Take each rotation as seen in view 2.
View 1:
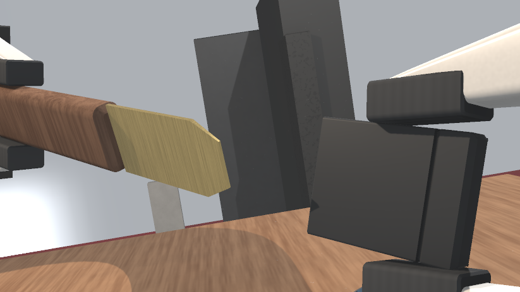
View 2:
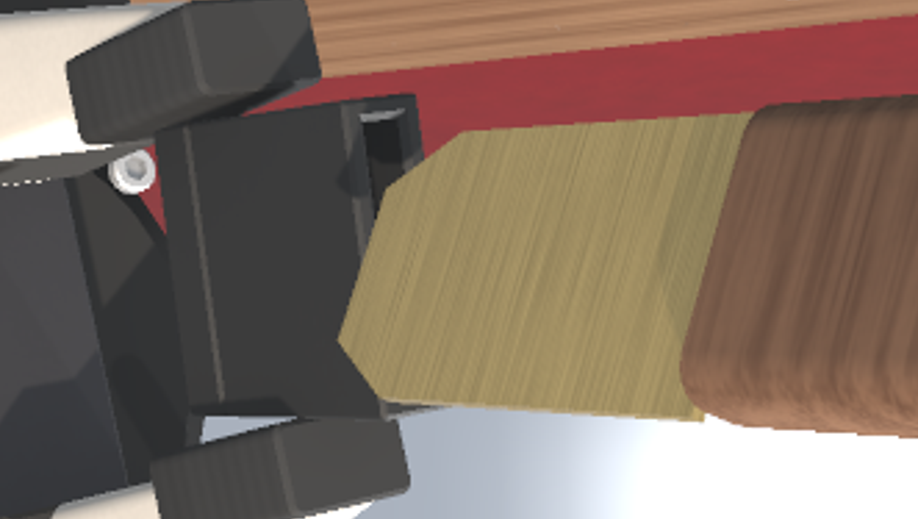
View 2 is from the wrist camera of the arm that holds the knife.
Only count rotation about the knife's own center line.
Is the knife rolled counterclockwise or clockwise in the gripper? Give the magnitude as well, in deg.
clockwise, 20°
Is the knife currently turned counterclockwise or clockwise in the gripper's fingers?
clockwise
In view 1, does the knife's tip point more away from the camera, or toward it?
toward
